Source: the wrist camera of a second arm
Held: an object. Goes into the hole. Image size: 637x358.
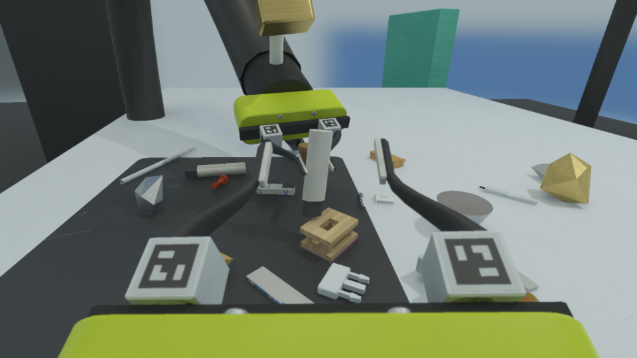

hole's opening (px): (329, 224)
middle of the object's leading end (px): (311, 215)
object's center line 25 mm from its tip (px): (314, 188)
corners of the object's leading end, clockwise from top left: (302, 213), (316, 212), (320, 216), (306, 217)
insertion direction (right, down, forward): [0.02, 0.89, 0.46]
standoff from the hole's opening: 4 mm
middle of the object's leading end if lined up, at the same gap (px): (329, 220)
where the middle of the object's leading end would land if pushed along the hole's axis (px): (311, 218)
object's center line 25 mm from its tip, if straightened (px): (310, 190)

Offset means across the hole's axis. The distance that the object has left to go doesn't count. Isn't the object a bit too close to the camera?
No

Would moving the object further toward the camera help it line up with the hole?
Yes

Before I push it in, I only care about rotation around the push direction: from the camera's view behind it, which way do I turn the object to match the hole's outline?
Counterclockwise

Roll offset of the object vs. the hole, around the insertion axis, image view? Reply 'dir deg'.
cw 23

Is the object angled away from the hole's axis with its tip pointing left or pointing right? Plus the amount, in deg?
8 deg left

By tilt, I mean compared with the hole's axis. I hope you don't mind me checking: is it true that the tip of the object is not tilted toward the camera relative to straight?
No

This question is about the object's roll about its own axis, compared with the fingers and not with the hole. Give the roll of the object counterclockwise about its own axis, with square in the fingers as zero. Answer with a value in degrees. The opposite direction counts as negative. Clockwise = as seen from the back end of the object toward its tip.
8

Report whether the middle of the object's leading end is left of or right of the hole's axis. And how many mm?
15 mm left

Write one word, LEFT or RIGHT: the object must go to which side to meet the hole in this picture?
RIGHT
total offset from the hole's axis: 18 mm
